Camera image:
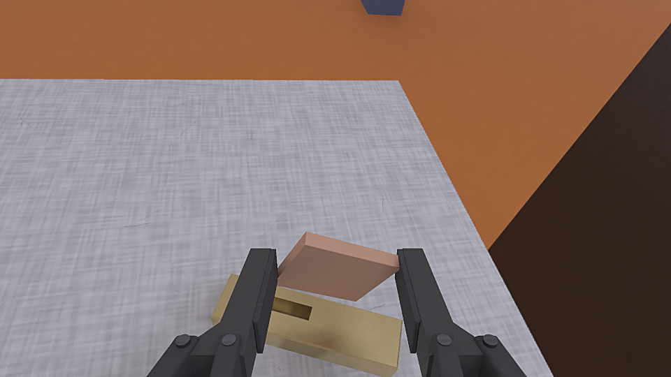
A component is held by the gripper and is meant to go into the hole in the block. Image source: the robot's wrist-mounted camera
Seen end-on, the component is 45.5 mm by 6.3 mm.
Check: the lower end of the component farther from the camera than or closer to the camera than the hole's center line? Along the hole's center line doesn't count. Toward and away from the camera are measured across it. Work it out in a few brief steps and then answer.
Leading end at (315, 287), hole at (271, 302)
Gap along the axis ≈ 36.3 mm
Pushed straight in, it lands at (309, 316)
Its miss has a component of 10.8 px closer to the camera
Scale that way ≈ 1.65 px/mm
Offset = 10.8 / 1.65 = 6.5 mm
So: closer

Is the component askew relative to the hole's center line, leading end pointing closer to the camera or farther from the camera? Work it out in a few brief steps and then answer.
Leading end at (315, 287)
30 mm back along its center line: (341, 263)
If it were straight, that would be at (322, 256)
The difference has a component of 3.1 px closer to the camera
At about 1.93 px/mm, that's 3.1 / 1.93 = 1.6 mm
Its top leans asin(1.6 / 30) = 3° that way, so its leading end points farther from the camera
So: farther

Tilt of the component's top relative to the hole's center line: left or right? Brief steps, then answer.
Leading end at (315, 287)
30 mm back along its center line: (341, 263)
If it were straight, that would be at (322, 256)
The difference has a component of 20.1 px right
At about 2.21 px/mm, that's 20.1 / 2.21 = 9.1 mm
Its top leans asin(9.1 / 30) = 18° that way, so its leading end points left
So: right

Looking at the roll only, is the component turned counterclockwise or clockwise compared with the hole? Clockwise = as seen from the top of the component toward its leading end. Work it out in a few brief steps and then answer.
Across its leading end, its midline runs from (272, 278) to (355, 296)
Matched to the hole, that would run from (275, 269) to (354, 304)
So it's rolled about 13° counterclockwise
So: counterclockwise

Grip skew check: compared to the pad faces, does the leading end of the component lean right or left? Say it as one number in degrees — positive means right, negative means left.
-25

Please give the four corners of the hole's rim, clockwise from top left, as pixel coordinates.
(235, 285), (312, 307), (308, 320), (229, 298)

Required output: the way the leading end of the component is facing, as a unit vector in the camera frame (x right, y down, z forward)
[-0.43, 0.55, 0.72]

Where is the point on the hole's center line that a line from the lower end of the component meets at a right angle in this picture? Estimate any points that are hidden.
(271, 272)

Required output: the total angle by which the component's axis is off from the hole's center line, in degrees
18 degrees
